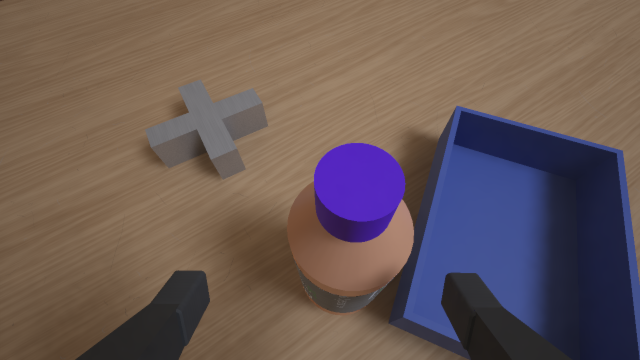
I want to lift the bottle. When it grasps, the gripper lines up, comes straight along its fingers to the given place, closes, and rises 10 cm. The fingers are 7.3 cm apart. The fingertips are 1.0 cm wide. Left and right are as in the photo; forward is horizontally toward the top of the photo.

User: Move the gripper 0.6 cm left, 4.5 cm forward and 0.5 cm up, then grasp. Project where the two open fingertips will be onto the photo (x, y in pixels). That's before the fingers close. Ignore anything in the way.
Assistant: (212, 159) and (406, 159)

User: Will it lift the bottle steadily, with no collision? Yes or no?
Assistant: Yes

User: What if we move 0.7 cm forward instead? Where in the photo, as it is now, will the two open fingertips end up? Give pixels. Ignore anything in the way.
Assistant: (212, 264) and (437, 266)

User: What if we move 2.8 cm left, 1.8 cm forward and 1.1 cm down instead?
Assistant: (154, 242) and (347, 243)

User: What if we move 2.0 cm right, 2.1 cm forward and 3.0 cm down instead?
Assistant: (287, 250) and (453, 251)

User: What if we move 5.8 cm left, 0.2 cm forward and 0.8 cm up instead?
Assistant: (6, 274) and (252, 276)

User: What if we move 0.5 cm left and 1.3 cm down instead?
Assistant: (207, 293) and (414, 295)

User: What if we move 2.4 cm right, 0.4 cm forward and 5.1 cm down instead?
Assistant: (298, 299) and (454, 300)

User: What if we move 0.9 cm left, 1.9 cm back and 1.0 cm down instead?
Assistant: (178, 355) and (413, 358)
